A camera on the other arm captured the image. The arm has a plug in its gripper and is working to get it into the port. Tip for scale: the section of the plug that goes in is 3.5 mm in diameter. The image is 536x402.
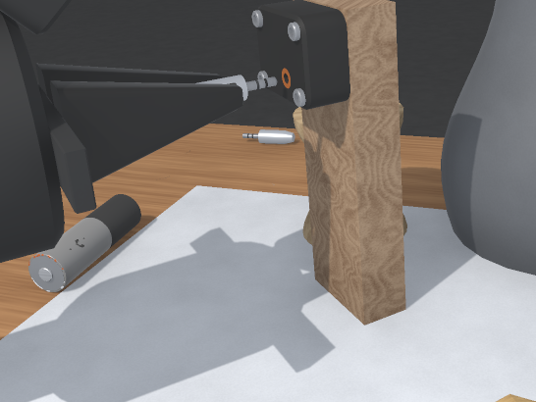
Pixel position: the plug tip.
(275, 80)

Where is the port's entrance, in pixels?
(286, 78)

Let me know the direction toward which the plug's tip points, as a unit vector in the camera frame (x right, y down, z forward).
[0.87, -0.21, 0.45]

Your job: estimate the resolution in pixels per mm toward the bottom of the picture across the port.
2.5

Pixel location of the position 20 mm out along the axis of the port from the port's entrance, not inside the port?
(238, 87)

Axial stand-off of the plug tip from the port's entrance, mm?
4.5 mm

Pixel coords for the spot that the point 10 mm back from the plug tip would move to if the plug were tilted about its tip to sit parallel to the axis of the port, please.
(252, 85)

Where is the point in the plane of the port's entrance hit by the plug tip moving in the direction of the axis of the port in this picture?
(286, 78)

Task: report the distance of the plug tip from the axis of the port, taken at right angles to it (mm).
0.2 mm
